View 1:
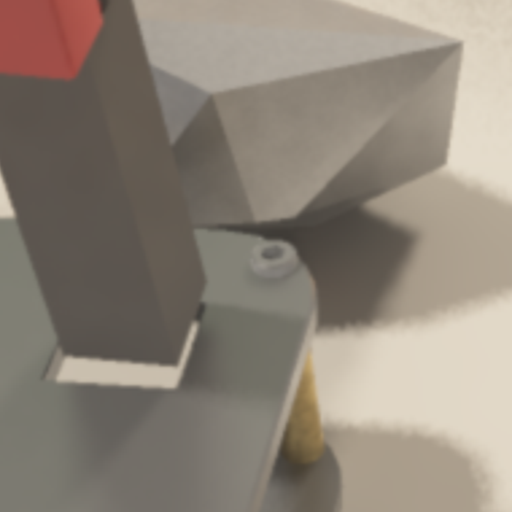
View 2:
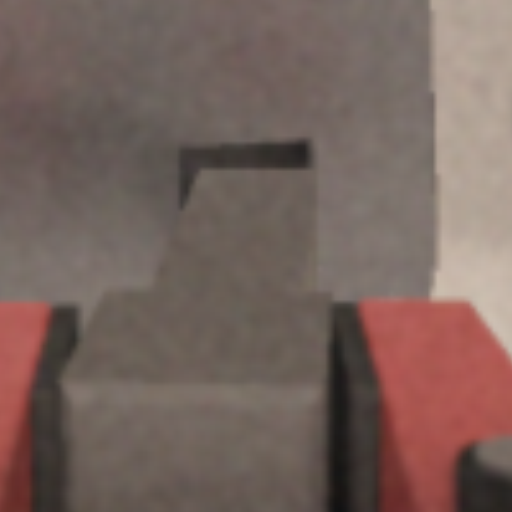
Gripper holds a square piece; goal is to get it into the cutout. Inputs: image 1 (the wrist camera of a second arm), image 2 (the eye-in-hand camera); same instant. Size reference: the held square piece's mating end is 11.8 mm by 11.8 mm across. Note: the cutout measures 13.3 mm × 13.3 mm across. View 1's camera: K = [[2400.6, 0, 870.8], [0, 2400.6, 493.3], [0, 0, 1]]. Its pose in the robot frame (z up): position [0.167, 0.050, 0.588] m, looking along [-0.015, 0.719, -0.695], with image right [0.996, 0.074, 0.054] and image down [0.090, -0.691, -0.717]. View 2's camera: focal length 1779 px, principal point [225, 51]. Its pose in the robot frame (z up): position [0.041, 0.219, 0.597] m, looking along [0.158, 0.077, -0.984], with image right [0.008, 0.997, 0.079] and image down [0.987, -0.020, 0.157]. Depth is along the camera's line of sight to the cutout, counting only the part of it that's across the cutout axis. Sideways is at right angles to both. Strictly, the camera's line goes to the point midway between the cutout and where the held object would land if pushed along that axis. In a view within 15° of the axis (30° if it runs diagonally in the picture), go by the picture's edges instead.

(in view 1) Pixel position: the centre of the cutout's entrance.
[126, 340]
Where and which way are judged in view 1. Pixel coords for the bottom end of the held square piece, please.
[136, 318]
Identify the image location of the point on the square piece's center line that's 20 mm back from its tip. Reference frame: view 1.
[95, 182]
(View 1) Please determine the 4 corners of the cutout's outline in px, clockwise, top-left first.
[79, 295], [205, 303], [175, 386], [43, 378]
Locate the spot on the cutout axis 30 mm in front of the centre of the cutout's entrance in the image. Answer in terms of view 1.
[75, 99]
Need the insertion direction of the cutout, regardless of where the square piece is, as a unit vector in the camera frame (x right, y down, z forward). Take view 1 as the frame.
[-0.05, 0.72, 0.69]
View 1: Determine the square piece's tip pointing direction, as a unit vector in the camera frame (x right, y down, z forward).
[-0.04, 0.60, 0.80]
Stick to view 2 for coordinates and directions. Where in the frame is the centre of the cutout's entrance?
[248, 209]
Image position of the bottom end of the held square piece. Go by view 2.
[259, 226]
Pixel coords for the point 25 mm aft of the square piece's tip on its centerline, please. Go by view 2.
[242, 300]
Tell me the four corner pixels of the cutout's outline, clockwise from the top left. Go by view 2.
[179, 149], [311, 140], [316, 268], [186, 277]
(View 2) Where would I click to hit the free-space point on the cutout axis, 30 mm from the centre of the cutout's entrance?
[281, 296]
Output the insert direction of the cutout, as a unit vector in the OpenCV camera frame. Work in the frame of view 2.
[-0.08, -0.16, 0.98]
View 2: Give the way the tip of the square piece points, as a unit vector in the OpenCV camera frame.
[0.08, -0.16, 0.98]
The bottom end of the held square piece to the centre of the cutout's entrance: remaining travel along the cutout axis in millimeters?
2 mm
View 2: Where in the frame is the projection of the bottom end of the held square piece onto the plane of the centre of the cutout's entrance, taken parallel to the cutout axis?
[257, 220]
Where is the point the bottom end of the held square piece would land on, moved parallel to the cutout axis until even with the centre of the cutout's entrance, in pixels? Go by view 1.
[139, 335]
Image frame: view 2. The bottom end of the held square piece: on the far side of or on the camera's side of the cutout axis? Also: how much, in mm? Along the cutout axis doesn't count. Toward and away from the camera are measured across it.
1 mm to the far side
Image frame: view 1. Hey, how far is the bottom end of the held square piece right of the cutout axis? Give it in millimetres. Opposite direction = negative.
1
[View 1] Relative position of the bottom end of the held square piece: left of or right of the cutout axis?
Right
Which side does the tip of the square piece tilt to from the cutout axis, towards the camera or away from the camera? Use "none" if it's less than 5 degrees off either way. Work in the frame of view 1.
Away
